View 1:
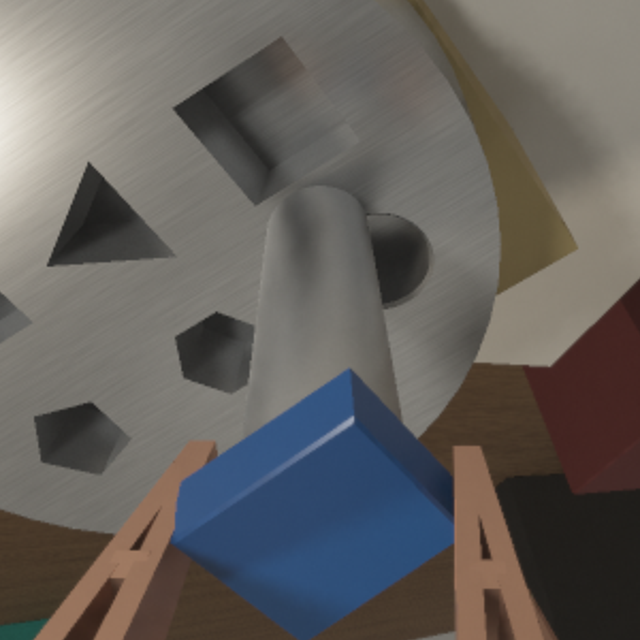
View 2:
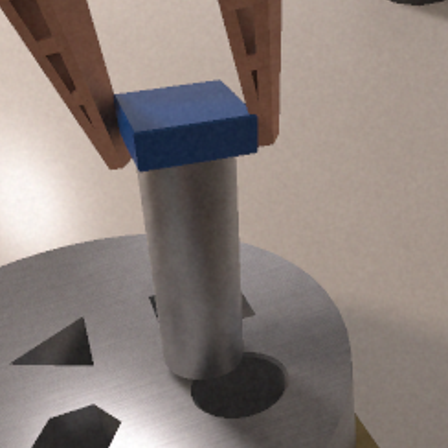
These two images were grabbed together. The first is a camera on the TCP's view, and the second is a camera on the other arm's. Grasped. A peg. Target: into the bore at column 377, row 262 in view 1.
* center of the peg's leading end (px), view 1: [318, 230]
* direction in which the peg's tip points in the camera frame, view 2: [0.04, 0.75, 0.66]
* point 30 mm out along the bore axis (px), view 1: [375, 343]
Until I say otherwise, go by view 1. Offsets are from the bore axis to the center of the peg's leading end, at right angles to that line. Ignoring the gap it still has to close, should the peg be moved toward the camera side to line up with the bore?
No
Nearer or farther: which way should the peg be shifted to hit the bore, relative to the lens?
Farther
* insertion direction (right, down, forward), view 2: [0.16, 0.76, 0.63]
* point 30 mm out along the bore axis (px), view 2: [223, 303]
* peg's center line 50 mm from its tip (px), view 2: [191, 213]
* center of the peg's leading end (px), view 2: [203, 353]
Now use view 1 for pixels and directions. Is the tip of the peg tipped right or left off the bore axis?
left
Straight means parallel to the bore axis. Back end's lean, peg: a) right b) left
a
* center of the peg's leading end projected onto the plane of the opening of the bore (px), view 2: [204, 357]
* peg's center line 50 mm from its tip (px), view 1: [322, 376]
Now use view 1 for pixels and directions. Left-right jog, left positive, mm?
-16.7 mm
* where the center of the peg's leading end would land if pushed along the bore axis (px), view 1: [319, 227]
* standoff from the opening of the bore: 1.8 mm
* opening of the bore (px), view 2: [239, 383]
